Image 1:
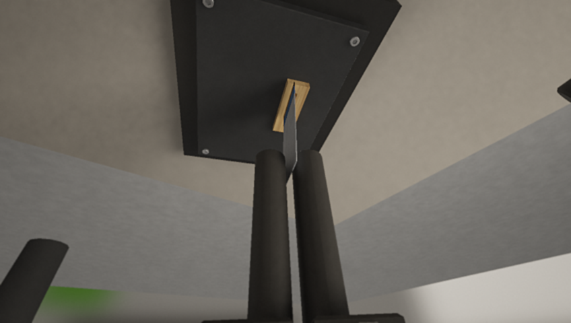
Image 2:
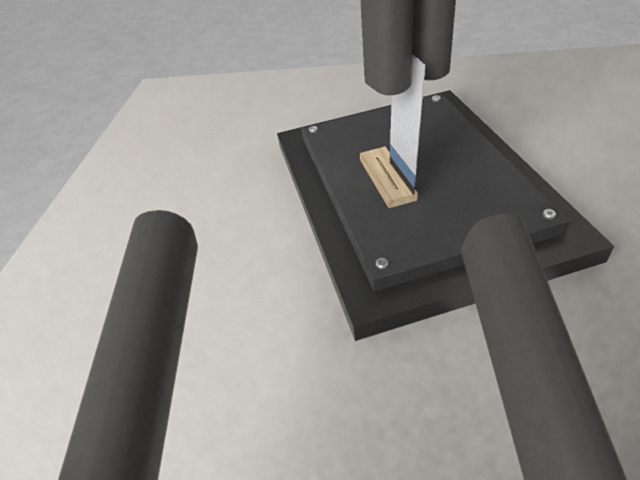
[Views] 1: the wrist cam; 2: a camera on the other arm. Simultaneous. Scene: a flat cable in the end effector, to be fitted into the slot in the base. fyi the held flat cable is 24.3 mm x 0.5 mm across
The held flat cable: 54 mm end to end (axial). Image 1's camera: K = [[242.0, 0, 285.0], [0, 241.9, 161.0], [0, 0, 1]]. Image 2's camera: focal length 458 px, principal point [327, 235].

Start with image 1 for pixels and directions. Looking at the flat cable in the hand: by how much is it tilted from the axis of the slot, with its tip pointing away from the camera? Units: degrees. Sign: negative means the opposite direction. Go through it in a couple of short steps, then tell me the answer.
If it were straight, the flat cable would be seen about 37° from end-on
It's seen about 37° from end-on
Its tail end leans 37 - 37 = 0°
Final answer: 0
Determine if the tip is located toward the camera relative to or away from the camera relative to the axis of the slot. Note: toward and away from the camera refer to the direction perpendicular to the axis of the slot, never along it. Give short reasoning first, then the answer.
Image 1: tip at [288, 100], slot at [289, 110]
Image 2: tip at [401, 178], slot at [386, 171]
Let g be the gap along the axis, d the offset away from image 1's camera, and s the offset to the right in image 1
s ≈ -0.1 mm
In image 1 it looks -5.9 mm out along the axis: 0.64 g + 0.77 d = -5.9
In image 2 it looks 6.0 mm across the axis (right is positive): -0.64 d - 0.77 s = 6.0
Solving: g = 1.9 mm, d = -9.3 mm
Final answer: Toward
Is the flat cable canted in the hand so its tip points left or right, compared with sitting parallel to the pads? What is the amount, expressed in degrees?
Right, 3°
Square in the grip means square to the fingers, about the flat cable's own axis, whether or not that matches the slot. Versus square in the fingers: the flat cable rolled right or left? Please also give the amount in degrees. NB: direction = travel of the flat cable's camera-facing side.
Right, 10°
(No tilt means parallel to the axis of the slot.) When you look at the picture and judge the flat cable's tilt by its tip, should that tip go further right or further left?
The tip should go further left.
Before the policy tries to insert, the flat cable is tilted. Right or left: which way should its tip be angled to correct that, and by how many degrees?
Left, 3 degrees
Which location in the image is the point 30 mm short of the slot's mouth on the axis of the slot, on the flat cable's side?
[292, 147]
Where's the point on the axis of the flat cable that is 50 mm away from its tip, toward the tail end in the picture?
[289, 170]
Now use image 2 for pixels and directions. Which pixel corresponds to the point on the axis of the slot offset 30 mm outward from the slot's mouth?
[385, 110]
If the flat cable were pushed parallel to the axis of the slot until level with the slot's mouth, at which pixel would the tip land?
[401, 181]
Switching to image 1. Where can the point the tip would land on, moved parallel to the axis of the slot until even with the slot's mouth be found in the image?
[288, 98]
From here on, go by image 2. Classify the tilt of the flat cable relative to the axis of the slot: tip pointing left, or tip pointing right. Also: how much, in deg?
Left, 2°
